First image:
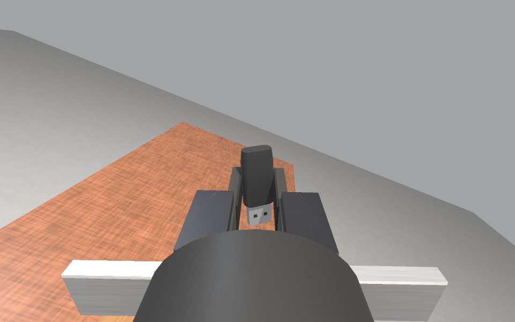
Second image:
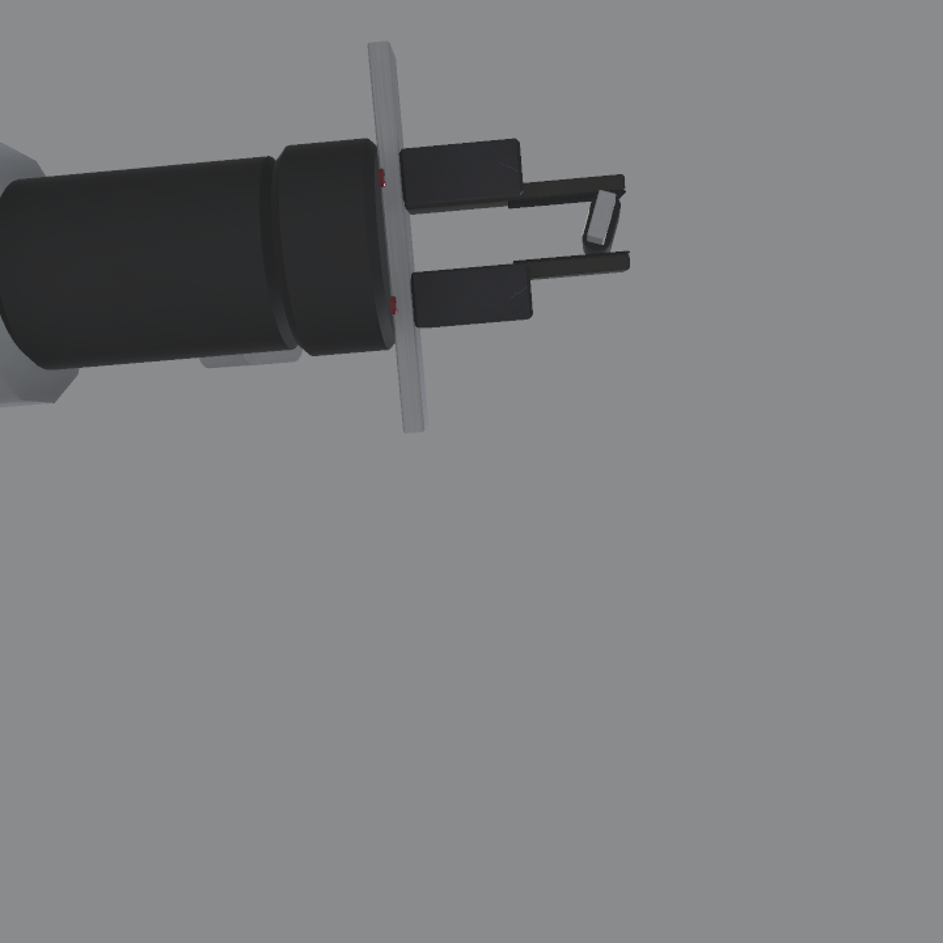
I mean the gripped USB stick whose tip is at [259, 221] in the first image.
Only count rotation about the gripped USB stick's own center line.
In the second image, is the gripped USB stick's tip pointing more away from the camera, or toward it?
Toward
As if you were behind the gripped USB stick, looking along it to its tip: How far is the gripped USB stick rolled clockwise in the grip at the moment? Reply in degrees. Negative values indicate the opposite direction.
-19.4
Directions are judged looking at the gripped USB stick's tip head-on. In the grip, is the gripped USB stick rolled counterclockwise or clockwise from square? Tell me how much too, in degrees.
19.4° clockwise
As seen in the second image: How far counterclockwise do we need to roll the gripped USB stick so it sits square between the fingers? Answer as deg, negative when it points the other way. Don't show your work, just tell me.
19.4
